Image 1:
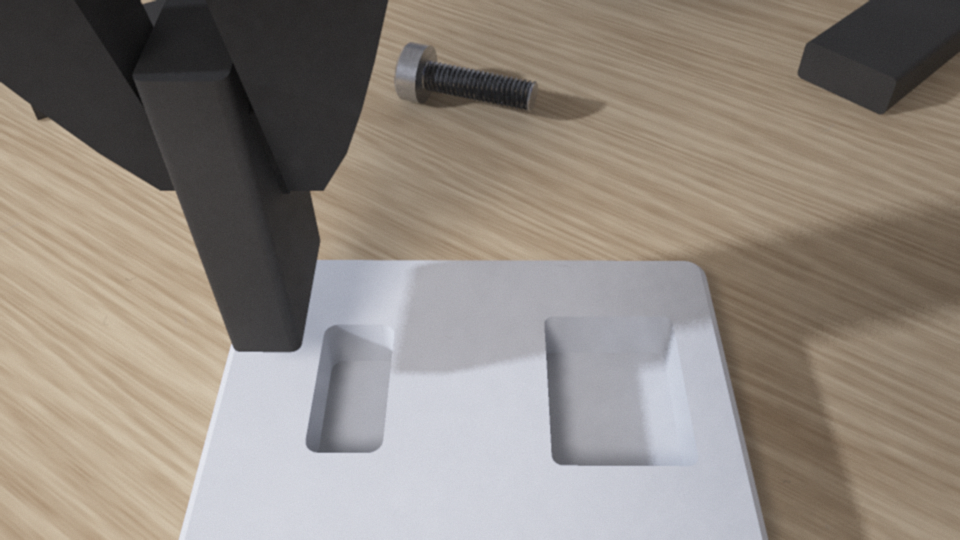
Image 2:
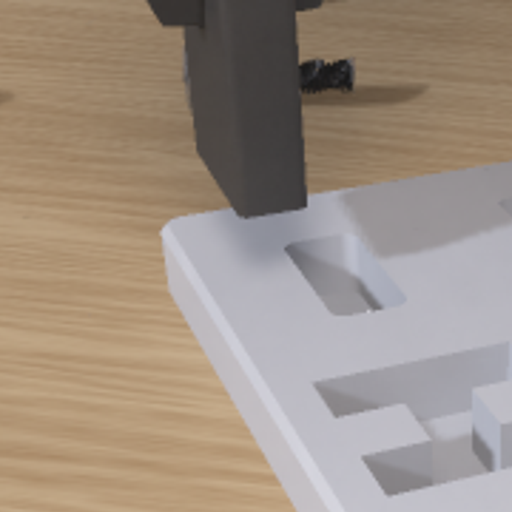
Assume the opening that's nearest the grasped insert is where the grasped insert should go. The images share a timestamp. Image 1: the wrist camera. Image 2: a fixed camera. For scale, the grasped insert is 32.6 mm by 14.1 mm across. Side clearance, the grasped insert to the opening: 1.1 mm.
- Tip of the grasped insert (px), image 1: (278, 290)
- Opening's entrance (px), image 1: (352, 384)
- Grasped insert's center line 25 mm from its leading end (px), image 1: (255, 206)
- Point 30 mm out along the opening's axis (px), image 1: (334, 291)
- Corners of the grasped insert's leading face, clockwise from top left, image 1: (259, 234), (321, 234), (300, 352), (230, 352)
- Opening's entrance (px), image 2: (344, 273)
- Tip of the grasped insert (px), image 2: (250, 177)
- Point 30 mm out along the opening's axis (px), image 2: (335, 130)
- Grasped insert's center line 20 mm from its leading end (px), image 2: (242, 78)
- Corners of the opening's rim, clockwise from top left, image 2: (280, 244), (353, 231), (411, 303), (334, 318)
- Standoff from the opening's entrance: 18.6 mm
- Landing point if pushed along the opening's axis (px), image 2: (259, 262)
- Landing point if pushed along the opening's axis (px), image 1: (292, 345)

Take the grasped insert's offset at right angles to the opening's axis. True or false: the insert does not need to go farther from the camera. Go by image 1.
True

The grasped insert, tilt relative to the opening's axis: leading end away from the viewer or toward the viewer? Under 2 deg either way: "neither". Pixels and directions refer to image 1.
Away

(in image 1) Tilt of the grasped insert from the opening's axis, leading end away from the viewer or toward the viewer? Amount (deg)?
3 deg away

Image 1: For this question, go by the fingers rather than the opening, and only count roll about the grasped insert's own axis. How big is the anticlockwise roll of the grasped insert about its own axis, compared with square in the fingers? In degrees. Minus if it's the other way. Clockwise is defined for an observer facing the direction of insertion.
0

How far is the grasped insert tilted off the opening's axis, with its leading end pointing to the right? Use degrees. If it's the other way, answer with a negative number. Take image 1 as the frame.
1
